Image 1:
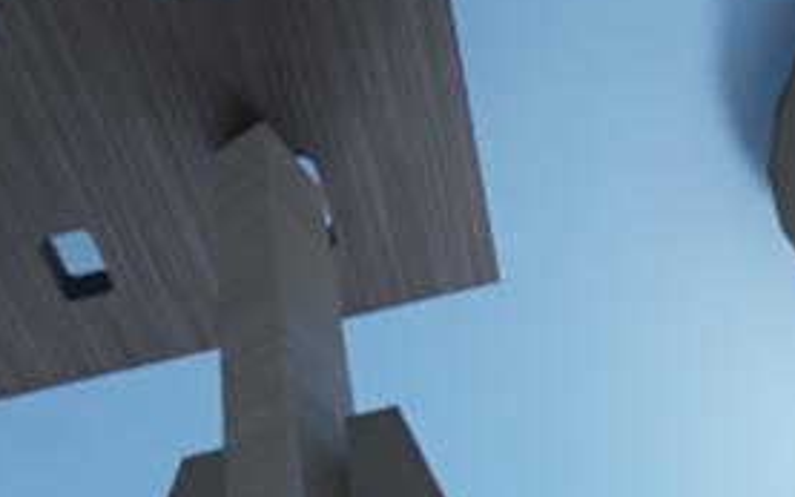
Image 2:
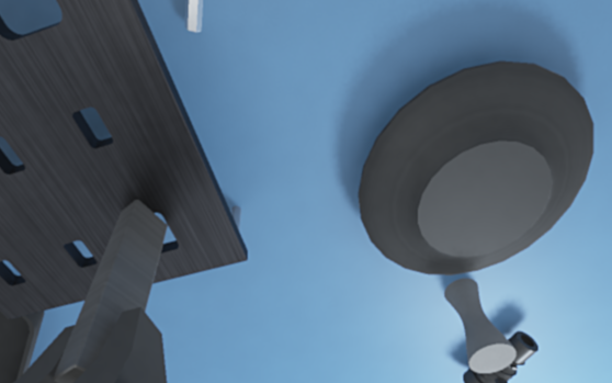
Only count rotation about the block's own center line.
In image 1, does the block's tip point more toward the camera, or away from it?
away

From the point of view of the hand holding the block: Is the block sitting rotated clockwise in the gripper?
no

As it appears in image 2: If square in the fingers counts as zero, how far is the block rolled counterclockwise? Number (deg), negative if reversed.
+19

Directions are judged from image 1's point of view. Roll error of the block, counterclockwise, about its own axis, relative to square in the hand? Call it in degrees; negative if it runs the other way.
+19

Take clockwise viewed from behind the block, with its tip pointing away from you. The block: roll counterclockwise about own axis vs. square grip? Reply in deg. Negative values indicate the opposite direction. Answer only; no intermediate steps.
+19
